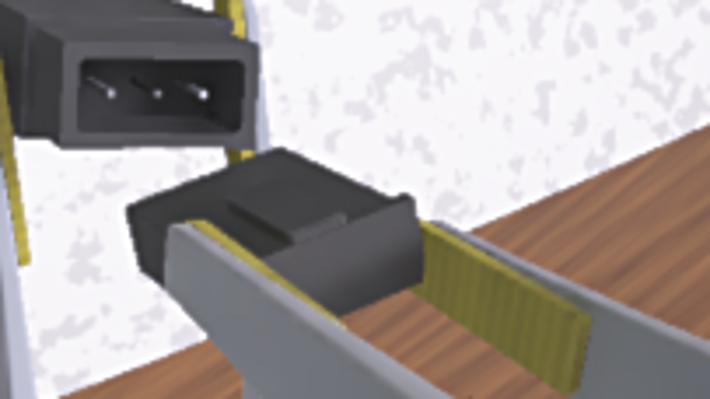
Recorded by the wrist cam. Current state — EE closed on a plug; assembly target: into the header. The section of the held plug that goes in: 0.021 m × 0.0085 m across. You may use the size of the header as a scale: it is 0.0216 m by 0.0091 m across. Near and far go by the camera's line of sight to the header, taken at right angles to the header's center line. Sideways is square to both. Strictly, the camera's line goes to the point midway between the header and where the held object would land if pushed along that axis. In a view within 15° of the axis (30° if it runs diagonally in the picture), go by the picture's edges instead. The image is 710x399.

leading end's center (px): (212, 208)
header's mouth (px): (162, 96)
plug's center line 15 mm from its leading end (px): (272, 244)
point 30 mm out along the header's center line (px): (264, 152)
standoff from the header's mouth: 0.0135 m
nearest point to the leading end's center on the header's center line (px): (204, 119)
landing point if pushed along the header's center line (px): (171, 179)
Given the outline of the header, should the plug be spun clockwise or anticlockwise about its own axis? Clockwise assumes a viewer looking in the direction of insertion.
clockwise
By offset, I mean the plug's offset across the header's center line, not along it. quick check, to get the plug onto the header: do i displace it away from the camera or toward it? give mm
toward the camera, 6.5 mm
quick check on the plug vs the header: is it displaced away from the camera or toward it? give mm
away from the camera, 6.5 mm
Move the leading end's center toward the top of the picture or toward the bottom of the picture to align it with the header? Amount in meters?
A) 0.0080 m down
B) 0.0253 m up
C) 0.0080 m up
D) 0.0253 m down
C
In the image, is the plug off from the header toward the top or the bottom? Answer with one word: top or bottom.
bottom
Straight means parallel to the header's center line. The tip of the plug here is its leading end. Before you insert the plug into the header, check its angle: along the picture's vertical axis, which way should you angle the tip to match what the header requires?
Up
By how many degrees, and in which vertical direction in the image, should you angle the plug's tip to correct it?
2° up
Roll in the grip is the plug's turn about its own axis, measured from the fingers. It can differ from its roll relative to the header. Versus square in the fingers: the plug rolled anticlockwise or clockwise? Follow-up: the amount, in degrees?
anticlockwise, 19°
